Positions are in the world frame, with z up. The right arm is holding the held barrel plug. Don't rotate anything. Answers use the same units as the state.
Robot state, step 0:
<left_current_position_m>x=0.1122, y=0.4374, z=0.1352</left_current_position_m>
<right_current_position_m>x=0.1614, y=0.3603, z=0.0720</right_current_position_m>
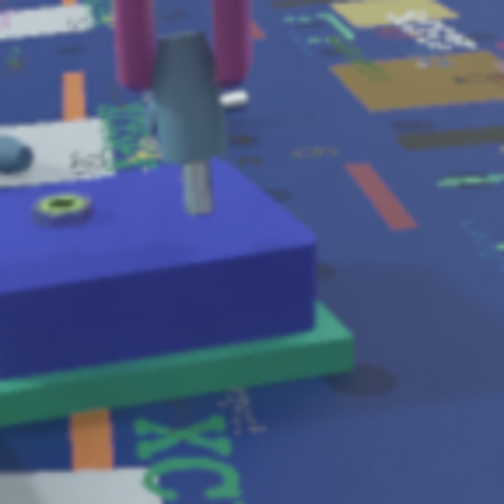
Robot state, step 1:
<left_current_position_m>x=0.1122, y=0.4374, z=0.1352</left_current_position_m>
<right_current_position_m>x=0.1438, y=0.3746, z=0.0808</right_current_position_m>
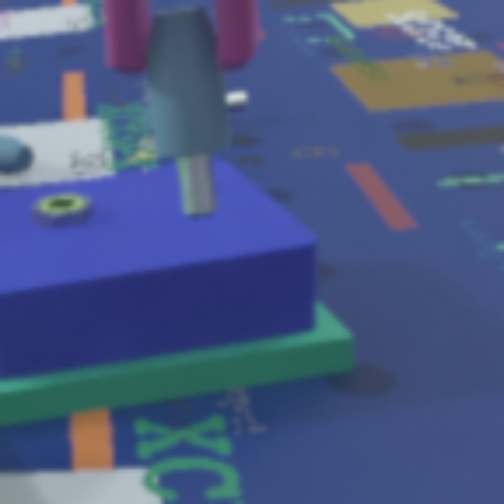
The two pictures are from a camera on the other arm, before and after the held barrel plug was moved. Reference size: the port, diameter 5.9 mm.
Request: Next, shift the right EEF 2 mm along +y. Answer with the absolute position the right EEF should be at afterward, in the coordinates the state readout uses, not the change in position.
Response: x=0.1438, y=0.3766, z=0.0808

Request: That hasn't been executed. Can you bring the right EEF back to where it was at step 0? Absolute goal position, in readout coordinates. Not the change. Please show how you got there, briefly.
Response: Now at x=0.1438, y=0.3746, z=0.0808
Move by x=0.0176, y=-0.0143, z=-0.0088
x: 0.1438 + 0.0176 = 0.1614
y: 0.3746 - 0.0143 = 0.3603
z: 0.0808 - 0.0088 = 0.0720
Answer: x=0.1614, y=0.3603, z=0.0720
